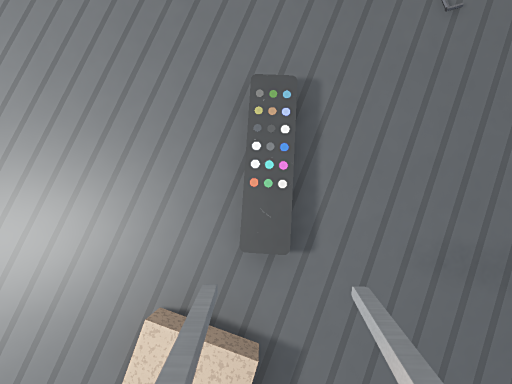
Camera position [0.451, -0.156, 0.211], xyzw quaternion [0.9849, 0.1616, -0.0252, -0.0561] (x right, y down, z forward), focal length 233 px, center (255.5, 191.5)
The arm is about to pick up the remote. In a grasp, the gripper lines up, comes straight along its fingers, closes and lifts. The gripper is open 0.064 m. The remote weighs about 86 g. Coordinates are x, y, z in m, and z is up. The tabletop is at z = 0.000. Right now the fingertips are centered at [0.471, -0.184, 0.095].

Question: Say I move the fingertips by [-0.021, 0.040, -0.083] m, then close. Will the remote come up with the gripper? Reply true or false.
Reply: true

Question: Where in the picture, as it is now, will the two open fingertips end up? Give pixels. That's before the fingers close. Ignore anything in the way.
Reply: [228, 206] and [303, 206]

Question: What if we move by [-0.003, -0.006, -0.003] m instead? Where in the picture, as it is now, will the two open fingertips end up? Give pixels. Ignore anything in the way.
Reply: [209, 296] and [340, 298]

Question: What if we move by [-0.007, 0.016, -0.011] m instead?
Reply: [220, 248] and [340, 250]

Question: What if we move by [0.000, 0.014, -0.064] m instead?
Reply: [240, 245] and [325, 246]

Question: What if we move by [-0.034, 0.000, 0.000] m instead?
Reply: [153, 264] and [283, 266]
